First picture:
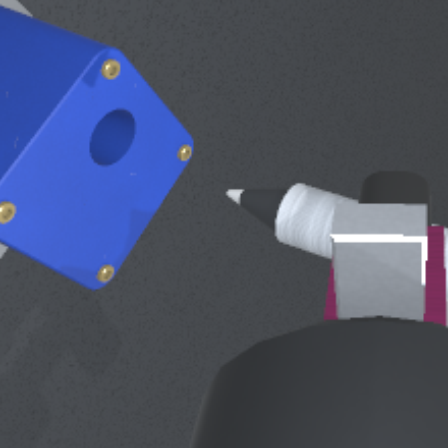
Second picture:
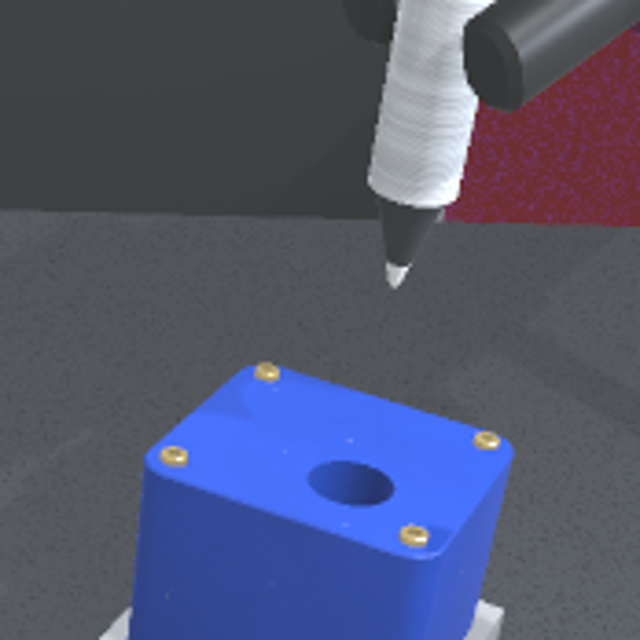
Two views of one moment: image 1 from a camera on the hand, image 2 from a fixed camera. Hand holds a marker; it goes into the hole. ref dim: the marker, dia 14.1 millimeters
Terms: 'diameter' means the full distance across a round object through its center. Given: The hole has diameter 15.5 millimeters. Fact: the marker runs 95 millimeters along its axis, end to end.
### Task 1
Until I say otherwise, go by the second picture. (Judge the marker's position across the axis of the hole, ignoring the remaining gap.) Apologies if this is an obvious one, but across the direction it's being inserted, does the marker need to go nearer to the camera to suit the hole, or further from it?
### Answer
nearer

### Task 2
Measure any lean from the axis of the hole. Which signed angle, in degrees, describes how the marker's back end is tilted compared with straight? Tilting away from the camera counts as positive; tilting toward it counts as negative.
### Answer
-5°

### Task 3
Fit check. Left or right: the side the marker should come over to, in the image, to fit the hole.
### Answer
Left
